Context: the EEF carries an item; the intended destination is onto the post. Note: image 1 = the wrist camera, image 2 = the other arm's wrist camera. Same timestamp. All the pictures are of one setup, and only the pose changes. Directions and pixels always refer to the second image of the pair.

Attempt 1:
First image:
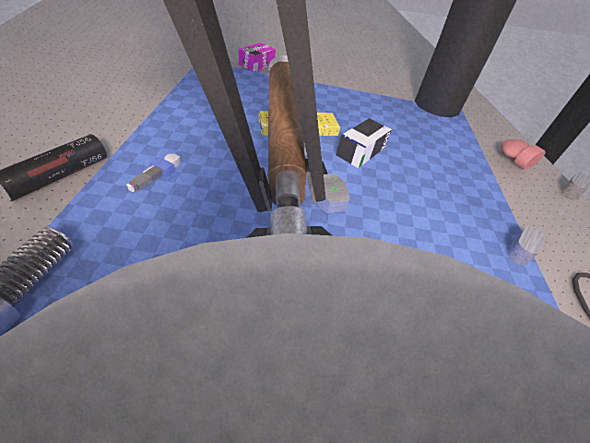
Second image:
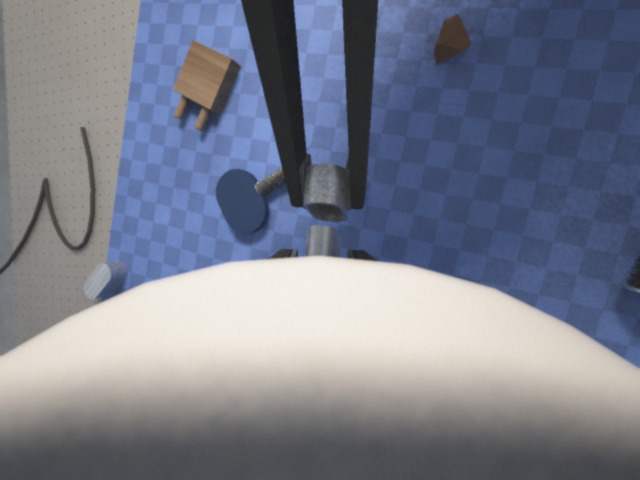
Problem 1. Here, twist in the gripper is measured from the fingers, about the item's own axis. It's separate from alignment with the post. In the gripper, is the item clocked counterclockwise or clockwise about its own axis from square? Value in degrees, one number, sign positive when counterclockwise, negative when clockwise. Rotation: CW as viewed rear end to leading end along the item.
0
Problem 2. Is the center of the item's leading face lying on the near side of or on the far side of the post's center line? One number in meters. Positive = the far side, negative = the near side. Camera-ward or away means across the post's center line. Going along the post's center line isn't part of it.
0.0000
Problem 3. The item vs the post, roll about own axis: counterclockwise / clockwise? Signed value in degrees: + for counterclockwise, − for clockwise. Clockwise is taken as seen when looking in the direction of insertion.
0
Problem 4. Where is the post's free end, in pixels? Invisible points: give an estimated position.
[325, 232]

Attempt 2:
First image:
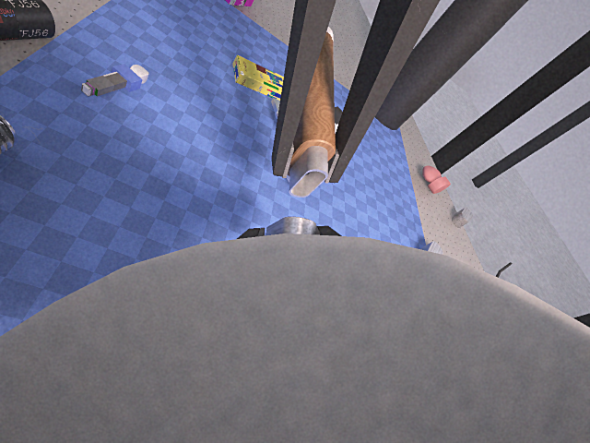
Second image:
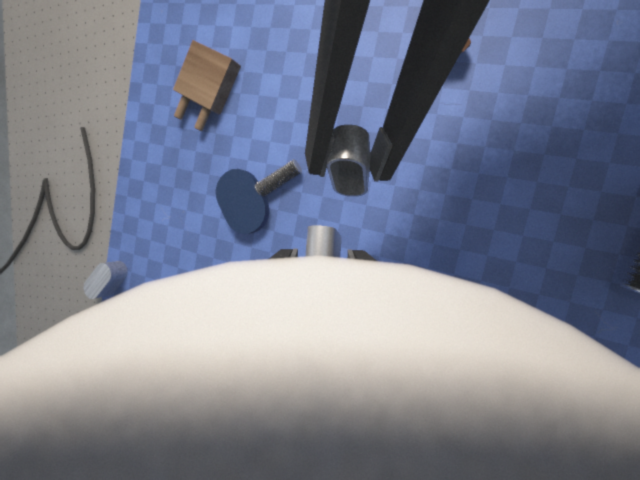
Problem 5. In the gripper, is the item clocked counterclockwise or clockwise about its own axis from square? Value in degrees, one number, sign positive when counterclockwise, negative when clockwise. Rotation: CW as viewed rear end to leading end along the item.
-24
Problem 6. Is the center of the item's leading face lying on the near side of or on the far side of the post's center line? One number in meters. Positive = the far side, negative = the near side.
0.0009
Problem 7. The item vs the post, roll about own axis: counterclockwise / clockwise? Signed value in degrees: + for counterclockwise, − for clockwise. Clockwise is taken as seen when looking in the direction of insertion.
0
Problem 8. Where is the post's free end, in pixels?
[325, 232]
